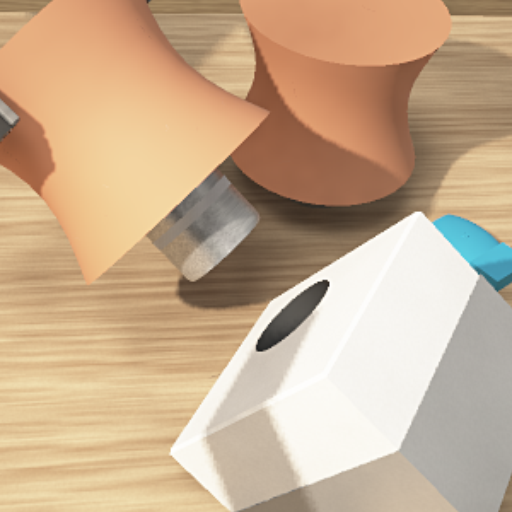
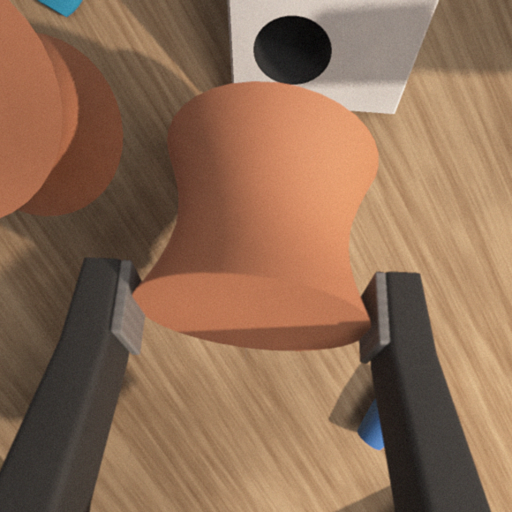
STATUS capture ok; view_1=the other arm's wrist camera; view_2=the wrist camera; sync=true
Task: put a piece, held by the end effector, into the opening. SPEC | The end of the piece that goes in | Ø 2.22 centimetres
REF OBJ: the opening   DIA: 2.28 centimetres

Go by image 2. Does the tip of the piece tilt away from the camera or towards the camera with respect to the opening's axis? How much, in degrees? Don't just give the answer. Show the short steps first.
Tip at [278, 117]
50 mm back along its center line: [257, 281]
If it were straight, that would be at [266, 280]
The difference has a component of 2.0 px away from the camera
At about 1.63 px/mm, that's 2.0 / 1.63 = 1.2 mm
Its rear end leans asin(1.2 / 50) = 1° that way, so its tip points towards the camera
Answer: Towards, 1 degree

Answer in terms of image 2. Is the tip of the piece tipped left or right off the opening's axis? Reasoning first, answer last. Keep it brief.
Tip at [278, 117]
50 mm back along its center line: [257, 281]
If it were straight, that would be at [266, 280]
The difference has a component of 9.7 px left
At about 4.05 px/mm, that's 9.7 / 4.05 = 2.4 mm
Its rear end leans asin(2.4 / 50) = 3° that way, so its tip points right
Answer: Right

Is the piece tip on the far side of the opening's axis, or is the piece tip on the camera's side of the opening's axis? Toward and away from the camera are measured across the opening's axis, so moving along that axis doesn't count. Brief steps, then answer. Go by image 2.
Image 2: tip at [278, 117], opening at [292, 52]
Image 1: tip at [226, 249], opening at [292, 315]
Let g be the gap along the axis, d the offset away from image 2's camera, and s the offset to the right in image 2
s ≈ -2.8 mm
In image 2 it looks 15.9 mm out along the axis: 0.65 g + 0.76 d + 0.01 s = 15.9
In image 1 it looks 21.1 mm out along the axis: 0.97 g + 0.17 d - 0.17 s = 21.1
Solving: g = 20.7 mm, d = 3.3 mm
Answer: Far side

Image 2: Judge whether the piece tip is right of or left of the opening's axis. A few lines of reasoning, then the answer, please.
Tip at [278, 117], opening at [292, 52]
Gap along the axis ≈ 20.7 mm
Pushed straight in, it lands at [282, 61]
Its miss has a component of 9.7 px left
Scale that way ≈ 3.41 px/mm
Offset = 9.7 / 3.41 = 2.8 mm
Answer: Left
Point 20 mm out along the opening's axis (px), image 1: [231, 253]
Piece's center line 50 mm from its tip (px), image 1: [70, 84]
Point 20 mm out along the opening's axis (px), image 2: [289, 107]
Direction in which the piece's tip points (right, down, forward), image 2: [0.11, -0.95, 0.30]
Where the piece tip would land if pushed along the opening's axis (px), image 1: [288, 313]

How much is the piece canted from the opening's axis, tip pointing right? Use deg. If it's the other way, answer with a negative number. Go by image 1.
-1

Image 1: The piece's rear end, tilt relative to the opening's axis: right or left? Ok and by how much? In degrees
Right, 1 degree
